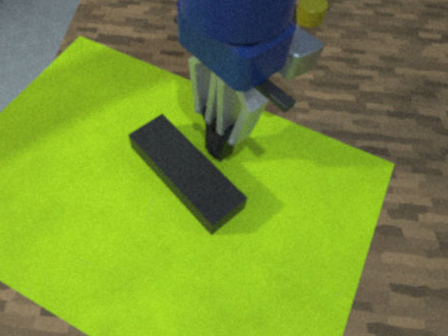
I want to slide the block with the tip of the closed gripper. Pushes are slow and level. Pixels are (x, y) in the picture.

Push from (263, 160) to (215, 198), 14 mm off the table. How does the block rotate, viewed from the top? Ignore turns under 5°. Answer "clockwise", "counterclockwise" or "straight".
clockwise
